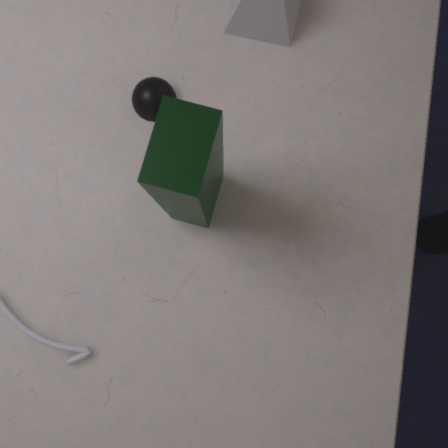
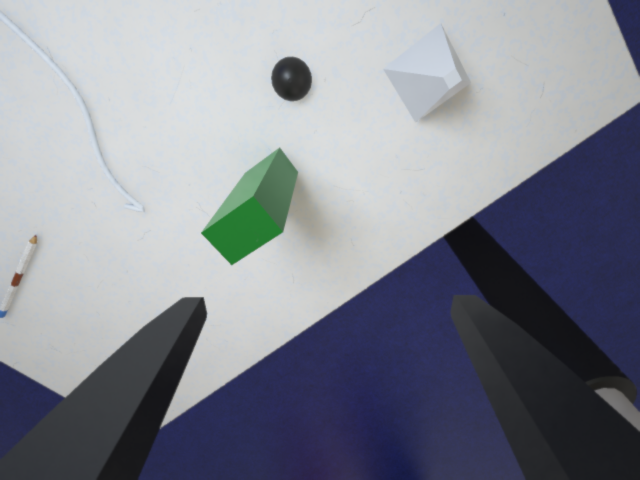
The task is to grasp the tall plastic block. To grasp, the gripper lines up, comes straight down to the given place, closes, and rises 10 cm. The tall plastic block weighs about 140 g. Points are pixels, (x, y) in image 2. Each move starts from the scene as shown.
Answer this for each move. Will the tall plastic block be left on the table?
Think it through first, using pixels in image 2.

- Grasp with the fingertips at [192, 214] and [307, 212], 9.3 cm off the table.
Way in: clear.
The fingers overlap it by 3.7 cm from their tips.
Width at the pads: 5.0 cm
Once gripped, the pads press on it head-on.
Weight: about 140 g
Center of mass: [259, 195], 0.3 cm horizontally from the middle of where it's gripped
The pads can hold that.
Answer: No.

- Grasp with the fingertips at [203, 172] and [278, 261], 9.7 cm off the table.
Way in: clear.
The fingers overlap it by 3.3 cm from their tips.
Width at the pads: 2.8 cm
Once gripped, the pads press on it head-on.
Weight: about 140 g
Center of mass: [259, 195], 0.9 cm horizontally from the middle of where it's gripped
The pads can hold that.
Answer: No.

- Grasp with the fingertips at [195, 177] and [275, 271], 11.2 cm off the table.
Way in: clear.
The fingers overlap it by 1.8 cm from their tips.
Width at the pads: 2.8 cm
Once gripped, the pads press on it head-on.
Weight: about 140 g
Center of mass: [259, 195], 0.9 cm horizontally from the middle of where it's gripped
The pads can hold that.
Answer: No.

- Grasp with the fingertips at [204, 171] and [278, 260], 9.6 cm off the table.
Way in: clear.
The fingers overlap it by 3.4 cm from their tips.
Width at the pads: 2.8 cm
Once gripped, the pads press on it head-on.
Weight: about 140 g
Center of mass: [259, 195], 0.9 cm horizontally from the middle of where it's gripped
The pads can hold that.
Answer: No.

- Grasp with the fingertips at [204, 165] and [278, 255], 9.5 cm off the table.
Way in: clear.
The fingers overlap it by 3.5 cm from their tips.
Width at the pads: 2.8 cm
Once gripped, the pads press on it head-on.
Weight: about 140 g
Center of mass: [259, 195], 0.7 cm horizontally from the middle of where it's gripped
The pads can hold that.
Answer: No.
